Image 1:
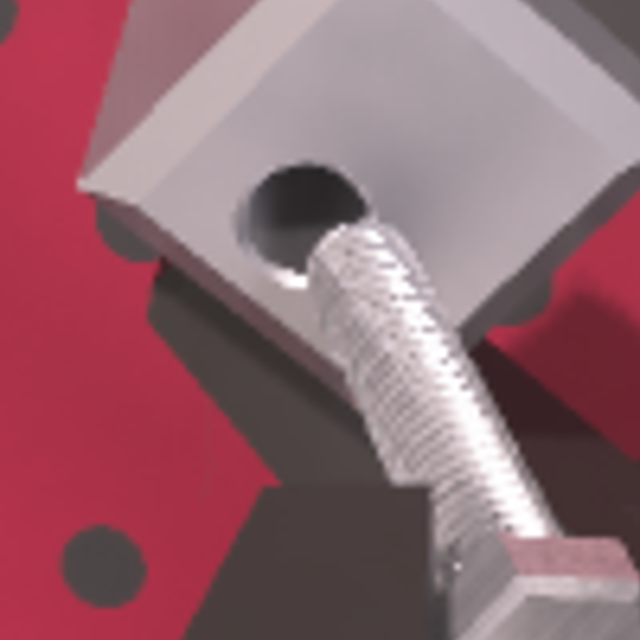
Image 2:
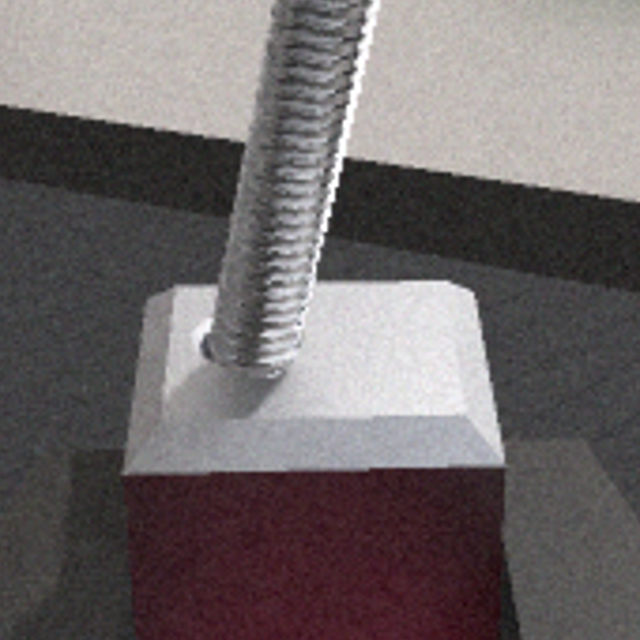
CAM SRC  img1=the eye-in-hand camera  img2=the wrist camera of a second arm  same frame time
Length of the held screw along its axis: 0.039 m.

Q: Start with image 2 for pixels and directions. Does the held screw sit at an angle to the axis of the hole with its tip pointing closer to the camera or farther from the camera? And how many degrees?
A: Farther, 11°

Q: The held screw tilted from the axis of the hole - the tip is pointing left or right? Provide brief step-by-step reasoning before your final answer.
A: Tip at (251, 350)
20 mm back along its center line: (304, 102)
If it were straight, that would be at (240, 70)
The difference has a component of 62.2 px right
At about 16.72 px/mm, that's 62.2 / 16.72 = 3.7 mm
Its back end leans asin(3.7 / 20) = 11° that way, so its tip points left
So: Left

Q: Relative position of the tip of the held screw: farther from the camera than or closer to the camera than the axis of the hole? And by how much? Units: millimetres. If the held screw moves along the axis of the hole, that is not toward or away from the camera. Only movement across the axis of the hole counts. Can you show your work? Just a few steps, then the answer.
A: Image 2: tip at (251, 350), hole at (247, 337)
Image 1: tip at (359, 270), hole at (306, 224)
Let g be the gap along the axis, d the offset away from image 2's camera, and s the offset to the right in image 2
s ≈ 0.2 mm
In image 2 it looks -0.8 mm out along the axis: 0.85 g + 0.52 d = -0.8
In image 1 it looks 3.1 mm across the axis (right is positive): -0.85 d + 0.53 s = 3.1
Solving: g = 1.2 mm, d = -3.5 mm
So: Closer, 3.5 mm
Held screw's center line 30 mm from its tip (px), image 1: (503, 567)
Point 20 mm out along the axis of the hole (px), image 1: (278, 421)
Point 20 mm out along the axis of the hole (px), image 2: (236, 65)
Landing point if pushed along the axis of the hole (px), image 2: (252, 364)
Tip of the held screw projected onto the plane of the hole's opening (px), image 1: (360, 259)

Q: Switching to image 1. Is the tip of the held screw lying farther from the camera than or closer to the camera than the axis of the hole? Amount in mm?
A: Farther, 1.7 mm

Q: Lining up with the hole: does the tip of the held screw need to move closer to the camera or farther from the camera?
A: Closer

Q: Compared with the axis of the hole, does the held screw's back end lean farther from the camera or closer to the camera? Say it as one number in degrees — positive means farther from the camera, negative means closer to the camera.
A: -3

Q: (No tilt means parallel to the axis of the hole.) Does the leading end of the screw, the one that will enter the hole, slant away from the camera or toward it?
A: away
